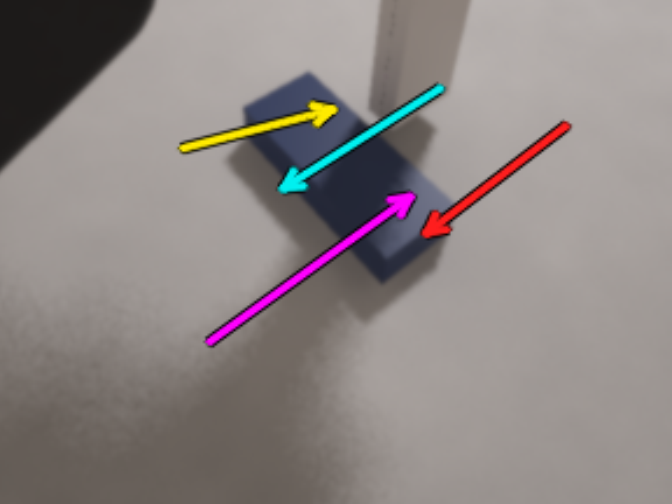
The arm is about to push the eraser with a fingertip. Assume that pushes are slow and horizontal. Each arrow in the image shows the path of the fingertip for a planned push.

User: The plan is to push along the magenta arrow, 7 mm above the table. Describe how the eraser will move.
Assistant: It slides, and turns counterclockwise by about 45° (seen from above).
